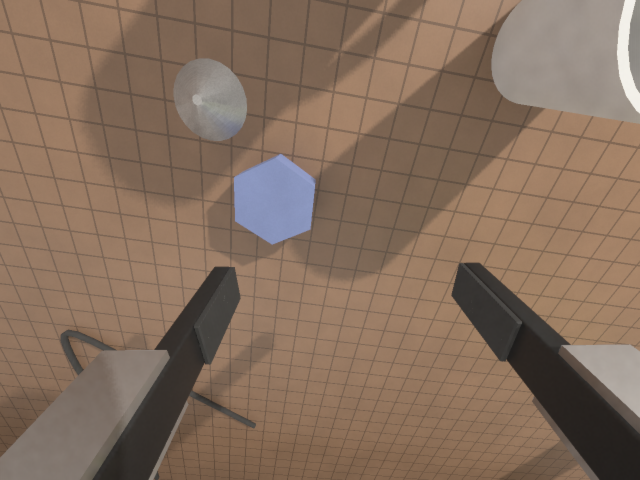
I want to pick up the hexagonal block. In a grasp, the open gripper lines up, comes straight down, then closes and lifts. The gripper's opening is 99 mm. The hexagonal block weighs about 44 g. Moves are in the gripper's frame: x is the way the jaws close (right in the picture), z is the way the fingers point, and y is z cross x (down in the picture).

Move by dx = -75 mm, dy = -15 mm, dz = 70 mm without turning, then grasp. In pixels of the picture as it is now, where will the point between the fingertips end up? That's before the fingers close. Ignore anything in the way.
(227, 205)

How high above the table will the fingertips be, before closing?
14 mm

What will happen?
A finger hits the hexagonal block on the way in.
